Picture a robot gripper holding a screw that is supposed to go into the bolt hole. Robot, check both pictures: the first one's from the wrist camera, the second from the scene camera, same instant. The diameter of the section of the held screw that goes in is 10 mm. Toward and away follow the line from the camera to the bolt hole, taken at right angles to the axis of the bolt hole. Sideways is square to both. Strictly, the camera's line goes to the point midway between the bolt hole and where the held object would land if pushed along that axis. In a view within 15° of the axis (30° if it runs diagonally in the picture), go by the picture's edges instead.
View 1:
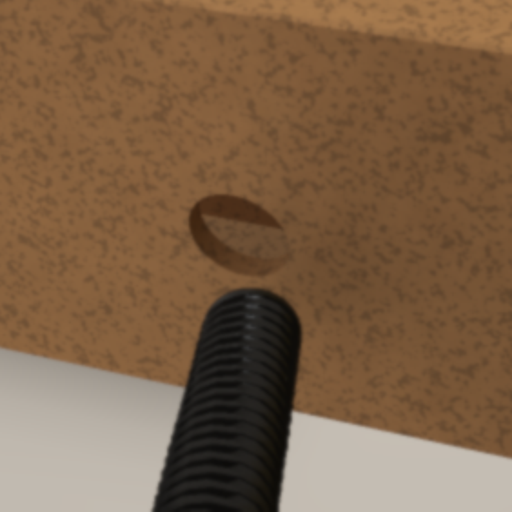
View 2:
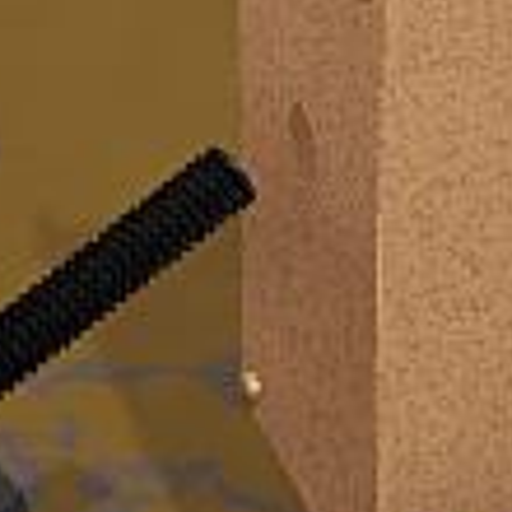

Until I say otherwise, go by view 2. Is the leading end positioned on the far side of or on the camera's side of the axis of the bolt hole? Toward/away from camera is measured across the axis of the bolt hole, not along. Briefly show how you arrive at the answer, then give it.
View 2: leading end at (233, 172), bolt hole at (303, 143)
View 1: leading end at (252, 330), bolt hole at (238, 236)
Let g be the gap along the axis, d the offset away from view 2's camera, and s the offset downward in view 2
s ≈ 1.8 mm
In view 2 it looks 10.1 mm out along the axis: 0.96 g + 0.29 d = 10.1
In view 1 it looks 5.7 mm across the axis (right is positive): 0.91 d + 0.41 s = 5.7
Solving: g = 8.9 mm, d = 5.5 mm
Answer: Far side

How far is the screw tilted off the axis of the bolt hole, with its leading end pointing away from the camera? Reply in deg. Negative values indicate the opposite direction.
+3

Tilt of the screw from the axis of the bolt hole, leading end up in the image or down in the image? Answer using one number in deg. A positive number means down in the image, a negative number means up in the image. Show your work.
Leading end at (233, 172)
30 mm back along its center line: (63, 305)
If it were straight, that would be at (21, 218)
The difference has a component of 93.8 px down in the image
At about 7.5 px/mm, that's 93.8 / 7.5 = 12.5 mm
Its rear end leans asin(12.5 / 30) = 25° that way, so its leading end points up in the image
Answer: -25

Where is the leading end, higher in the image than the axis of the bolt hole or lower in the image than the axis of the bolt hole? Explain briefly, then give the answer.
Leading end at (233, 172), bolt hole at (303, 143)
Gap along the axis ≈ 8.9 mm
Pushed straight in, it lands at (294, 159)
Its miss has a component of 13.5 px down in the image
Scale that way ≈ 7.37 px/mm
Offset = 13.5 / 7.37 = 1.8 mm
Answer: Lower

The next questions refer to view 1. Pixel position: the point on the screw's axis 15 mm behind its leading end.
(235, 414)

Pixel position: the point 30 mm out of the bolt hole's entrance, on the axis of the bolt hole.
(102, 466)

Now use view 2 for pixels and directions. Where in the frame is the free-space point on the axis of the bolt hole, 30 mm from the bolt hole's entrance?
(91, 189)

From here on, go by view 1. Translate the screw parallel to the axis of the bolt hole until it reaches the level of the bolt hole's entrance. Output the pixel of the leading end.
(286, 268)

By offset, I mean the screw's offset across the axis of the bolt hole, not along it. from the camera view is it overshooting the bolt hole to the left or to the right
to the right

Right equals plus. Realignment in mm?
-5.7 mm
